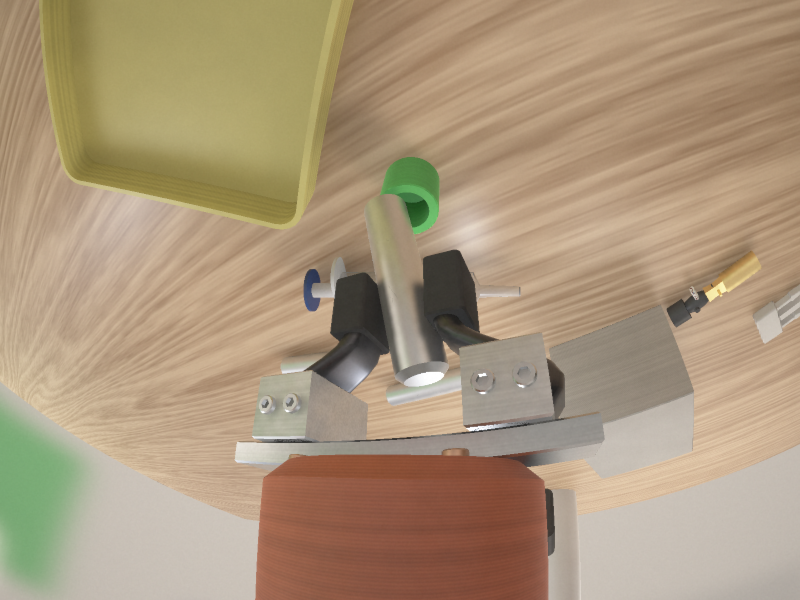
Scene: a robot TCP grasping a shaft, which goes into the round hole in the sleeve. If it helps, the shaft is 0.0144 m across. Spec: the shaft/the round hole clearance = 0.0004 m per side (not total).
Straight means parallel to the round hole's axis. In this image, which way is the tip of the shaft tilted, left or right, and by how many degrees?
Left, 17.9 degrees
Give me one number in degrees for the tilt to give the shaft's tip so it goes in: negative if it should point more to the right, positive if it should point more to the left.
-17.9°
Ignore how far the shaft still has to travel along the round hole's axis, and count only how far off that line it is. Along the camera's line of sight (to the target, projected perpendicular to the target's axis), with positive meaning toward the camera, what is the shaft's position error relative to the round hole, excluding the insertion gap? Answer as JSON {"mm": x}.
{"mm": 2.2}
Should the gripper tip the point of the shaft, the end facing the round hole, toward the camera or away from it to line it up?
Away from it
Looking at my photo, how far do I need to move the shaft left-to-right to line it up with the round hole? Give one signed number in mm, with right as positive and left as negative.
+8.4 mm
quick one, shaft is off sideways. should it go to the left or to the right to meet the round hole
to the right
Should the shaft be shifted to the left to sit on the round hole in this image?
No
